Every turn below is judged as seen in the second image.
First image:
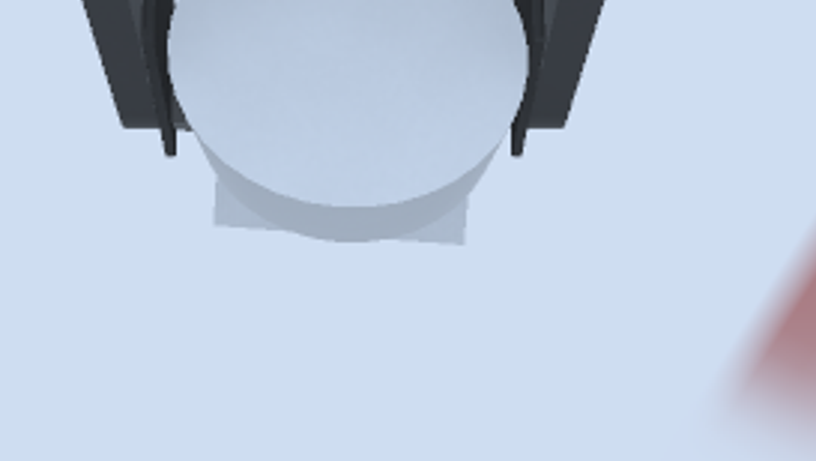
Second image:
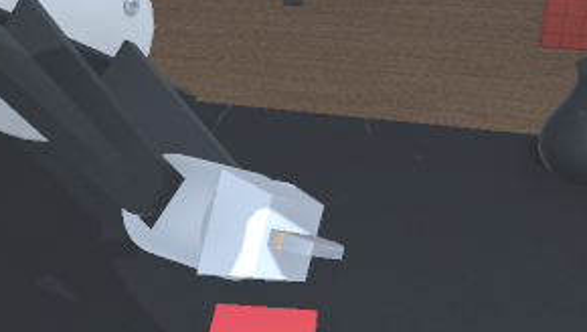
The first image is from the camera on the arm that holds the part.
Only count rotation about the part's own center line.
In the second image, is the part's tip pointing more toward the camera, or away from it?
toward

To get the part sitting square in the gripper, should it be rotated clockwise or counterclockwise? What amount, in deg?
clockwise, 4°
